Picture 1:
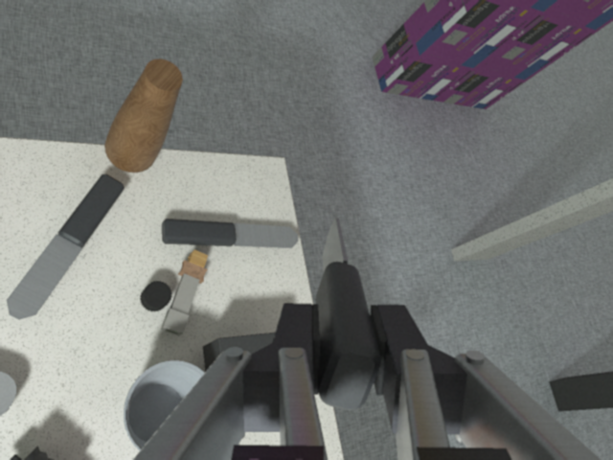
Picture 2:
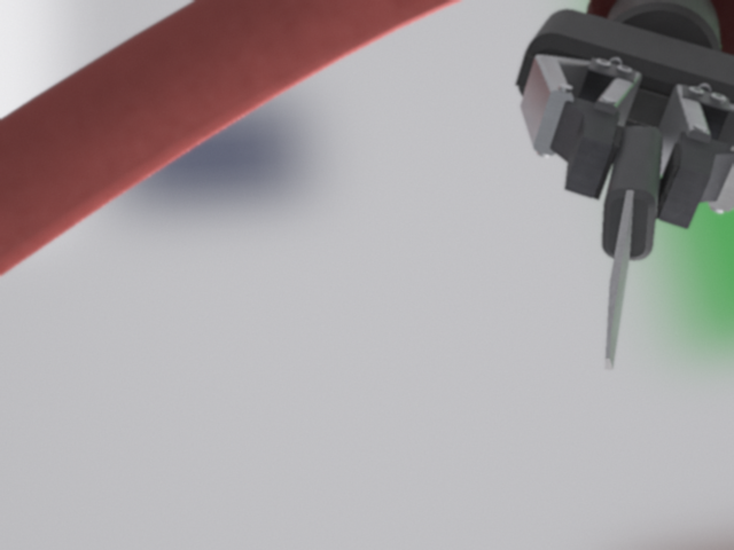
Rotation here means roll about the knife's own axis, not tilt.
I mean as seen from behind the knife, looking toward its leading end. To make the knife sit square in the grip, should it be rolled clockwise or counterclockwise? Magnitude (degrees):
16 degrees counterclockwise
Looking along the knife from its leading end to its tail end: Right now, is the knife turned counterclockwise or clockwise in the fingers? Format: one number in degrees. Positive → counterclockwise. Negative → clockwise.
16
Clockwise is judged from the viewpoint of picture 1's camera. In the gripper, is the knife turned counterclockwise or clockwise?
Clockwise
